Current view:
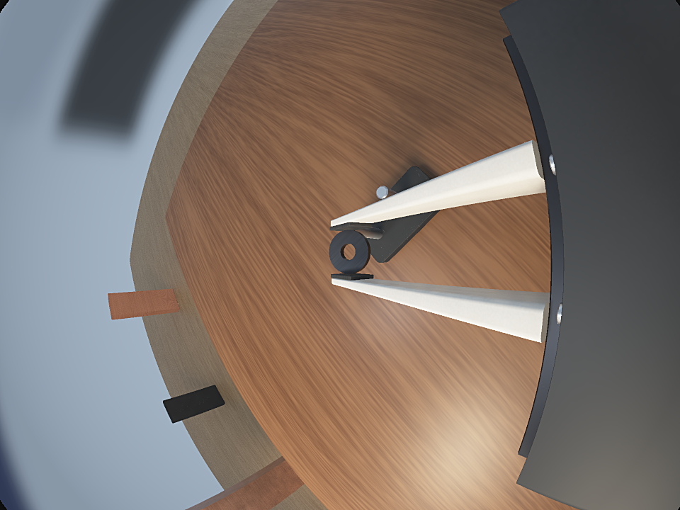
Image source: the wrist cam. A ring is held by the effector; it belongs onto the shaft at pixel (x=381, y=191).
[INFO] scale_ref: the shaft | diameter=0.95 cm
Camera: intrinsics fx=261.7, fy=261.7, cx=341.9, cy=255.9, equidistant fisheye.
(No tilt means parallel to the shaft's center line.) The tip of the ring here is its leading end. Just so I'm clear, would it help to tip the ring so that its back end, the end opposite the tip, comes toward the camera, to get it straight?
No
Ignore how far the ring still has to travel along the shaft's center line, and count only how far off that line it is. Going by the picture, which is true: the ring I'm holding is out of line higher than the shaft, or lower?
lower
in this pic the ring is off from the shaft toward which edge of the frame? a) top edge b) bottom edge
b
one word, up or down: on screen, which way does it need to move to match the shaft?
up
